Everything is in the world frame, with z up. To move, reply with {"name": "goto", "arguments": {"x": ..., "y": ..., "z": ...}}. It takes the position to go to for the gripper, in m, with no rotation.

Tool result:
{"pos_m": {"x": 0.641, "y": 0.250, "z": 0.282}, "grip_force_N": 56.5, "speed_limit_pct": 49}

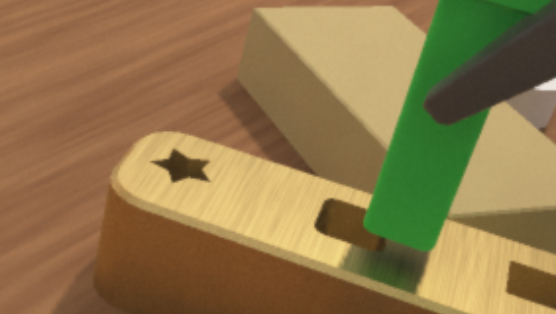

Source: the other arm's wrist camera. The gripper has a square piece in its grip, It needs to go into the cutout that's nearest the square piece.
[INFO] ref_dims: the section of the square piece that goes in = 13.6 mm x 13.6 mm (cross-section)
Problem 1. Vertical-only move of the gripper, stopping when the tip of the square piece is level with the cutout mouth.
{"name": "goto", "arguments": {"x": 0.641, "y": 0.250, "z": 0.278}}
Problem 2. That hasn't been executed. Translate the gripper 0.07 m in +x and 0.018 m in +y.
{"name": "goto", "arguments": {"x": 0.711, "y": 0.268, "z": 0.282}}
